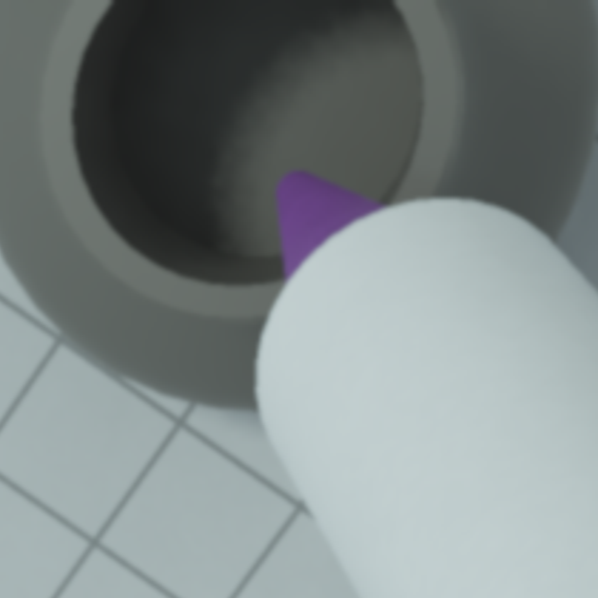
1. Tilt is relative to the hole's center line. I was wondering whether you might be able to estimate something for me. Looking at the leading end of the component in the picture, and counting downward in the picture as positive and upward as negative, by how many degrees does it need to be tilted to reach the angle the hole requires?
+14°
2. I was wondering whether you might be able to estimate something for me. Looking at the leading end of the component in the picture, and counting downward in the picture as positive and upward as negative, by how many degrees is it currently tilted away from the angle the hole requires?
-14°
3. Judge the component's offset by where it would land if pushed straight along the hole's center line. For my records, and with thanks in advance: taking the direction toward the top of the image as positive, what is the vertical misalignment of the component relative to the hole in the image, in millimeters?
-4 mm
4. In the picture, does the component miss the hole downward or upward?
It misses downward in the picture.
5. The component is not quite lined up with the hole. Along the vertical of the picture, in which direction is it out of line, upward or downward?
Downward
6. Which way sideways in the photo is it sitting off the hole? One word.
right
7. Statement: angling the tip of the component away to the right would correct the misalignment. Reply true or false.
true
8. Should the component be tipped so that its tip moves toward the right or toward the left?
Its tip should move toward the right.
